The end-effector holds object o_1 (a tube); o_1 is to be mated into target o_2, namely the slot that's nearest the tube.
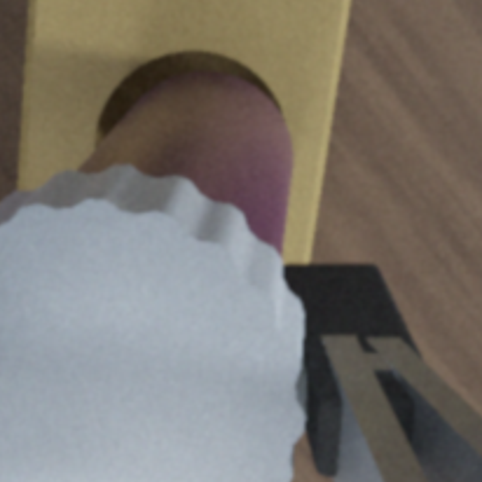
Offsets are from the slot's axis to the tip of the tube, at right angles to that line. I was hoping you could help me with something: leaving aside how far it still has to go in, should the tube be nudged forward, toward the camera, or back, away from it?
forward

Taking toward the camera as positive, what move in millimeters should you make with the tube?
1.8 mm

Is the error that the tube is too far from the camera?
Yes

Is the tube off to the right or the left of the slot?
It's off to the right.

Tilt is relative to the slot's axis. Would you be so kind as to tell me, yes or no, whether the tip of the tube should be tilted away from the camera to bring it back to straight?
No

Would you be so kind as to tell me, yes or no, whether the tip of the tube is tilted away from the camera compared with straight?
Yes

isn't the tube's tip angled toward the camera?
no

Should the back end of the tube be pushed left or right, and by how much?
Right, 7°

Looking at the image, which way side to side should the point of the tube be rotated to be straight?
Left

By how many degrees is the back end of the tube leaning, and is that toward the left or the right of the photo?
7°, toward the left.
